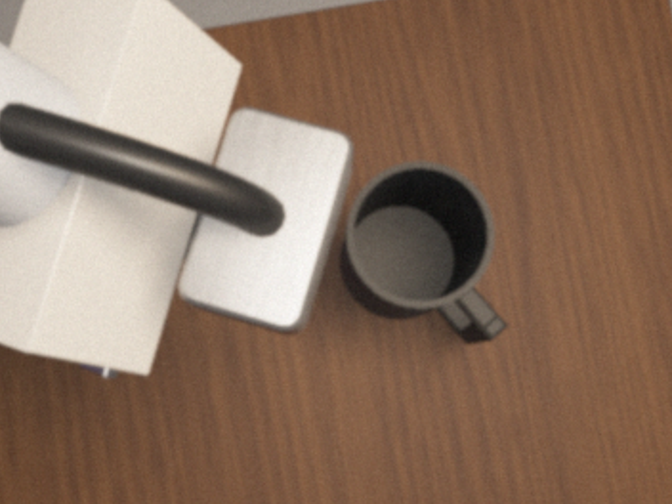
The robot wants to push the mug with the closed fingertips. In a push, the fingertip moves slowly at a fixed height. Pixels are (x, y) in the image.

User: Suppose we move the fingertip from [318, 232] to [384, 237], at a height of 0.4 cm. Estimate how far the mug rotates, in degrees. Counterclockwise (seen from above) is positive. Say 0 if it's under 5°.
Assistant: -11
